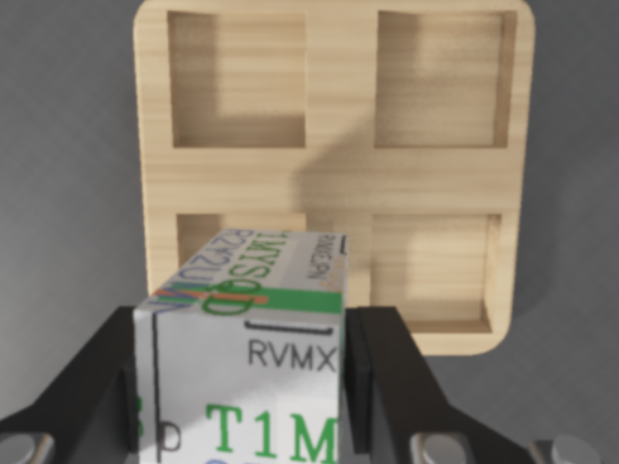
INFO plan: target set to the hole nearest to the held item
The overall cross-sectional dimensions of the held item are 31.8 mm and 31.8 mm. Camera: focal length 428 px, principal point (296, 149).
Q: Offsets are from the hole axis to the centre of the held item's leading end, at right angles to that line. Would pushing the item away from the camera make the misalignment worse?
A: No
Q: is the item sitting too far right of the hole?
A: yes
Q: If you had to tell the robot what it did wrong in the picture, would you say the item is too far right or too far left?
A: I'd say it's too far right.
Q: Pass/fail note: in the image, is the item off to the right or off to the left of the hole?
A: Off to the right
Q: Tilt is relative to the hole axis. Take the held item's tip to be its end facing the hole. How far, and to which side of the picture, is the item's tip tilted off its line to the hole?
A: 9° to the right
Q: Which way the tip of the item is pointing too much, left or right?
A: It points too much to the right.
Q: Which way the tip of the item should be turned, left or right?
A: It should be turned to the left.
